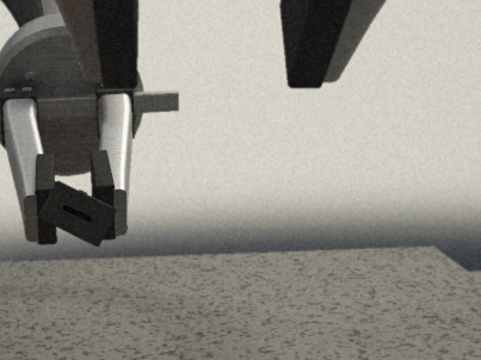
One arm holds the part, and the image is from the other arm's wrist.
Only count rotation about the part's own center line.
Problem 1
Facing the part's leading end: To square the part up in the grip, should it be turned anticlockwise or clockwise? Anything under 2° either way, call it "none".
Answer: Anticlockwise

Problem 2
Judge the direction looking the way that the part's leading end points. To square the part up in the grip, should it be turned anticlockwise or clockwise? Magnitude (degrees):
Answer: 30° clockwise

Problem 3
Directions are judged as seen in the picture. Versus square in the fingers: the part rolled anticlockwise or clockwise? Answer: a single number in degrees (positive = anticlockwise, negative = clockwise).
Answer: -30
